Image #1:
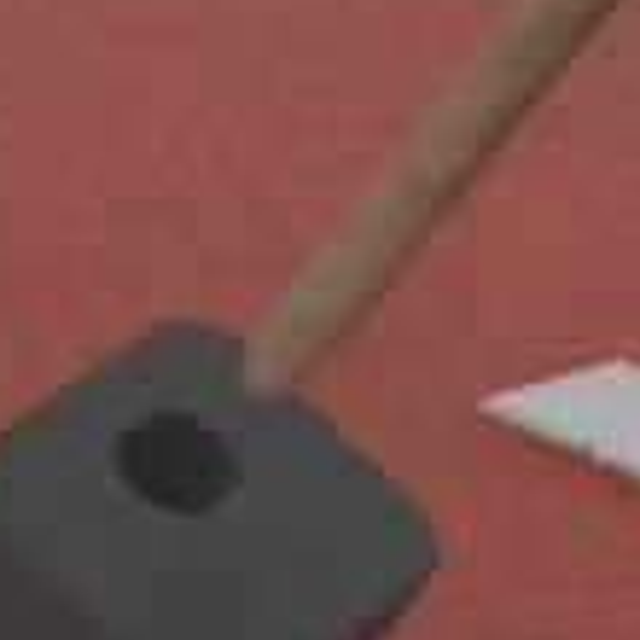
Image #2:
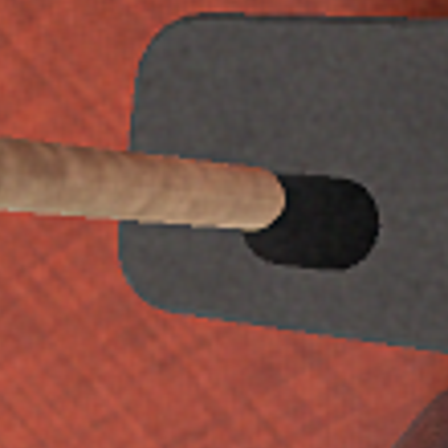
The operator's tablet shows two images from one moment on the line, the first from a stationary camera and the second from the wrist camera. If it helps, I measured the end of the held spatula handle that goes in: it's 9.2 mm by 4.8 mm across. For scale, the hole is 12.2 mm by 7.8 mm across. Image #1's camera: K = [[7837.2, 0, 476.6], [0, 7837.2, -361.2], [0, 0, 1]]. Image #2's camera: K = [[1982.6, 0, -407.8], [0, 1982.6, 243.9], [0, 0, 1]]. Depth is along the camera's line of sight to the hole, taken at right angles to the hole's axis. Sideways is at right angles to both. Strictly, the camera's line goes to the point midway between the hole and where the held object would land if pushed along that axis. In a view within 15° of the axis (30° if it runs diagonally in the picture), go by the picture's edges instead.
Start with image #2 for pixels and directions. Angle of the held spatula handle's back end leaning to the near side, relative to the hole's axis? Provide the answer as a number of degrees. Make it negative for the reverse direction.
0
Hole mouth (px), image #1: (177, 462)
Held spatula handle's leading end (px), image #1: (268, 379)
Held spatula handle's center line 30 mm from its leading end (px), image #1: (509, 73)
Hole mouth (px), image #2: (308, 221)
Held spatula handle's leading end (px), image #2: (252, 198)
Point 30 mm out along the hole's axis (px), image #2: (110, 205)
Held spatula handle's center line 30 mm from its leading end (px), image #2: (35, 176)
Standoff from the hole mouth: 9.8 mm
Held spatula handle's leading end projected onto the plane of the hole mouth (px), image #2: (311, 204)
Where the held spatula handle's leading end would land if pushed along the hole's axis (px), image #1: (192, 477)
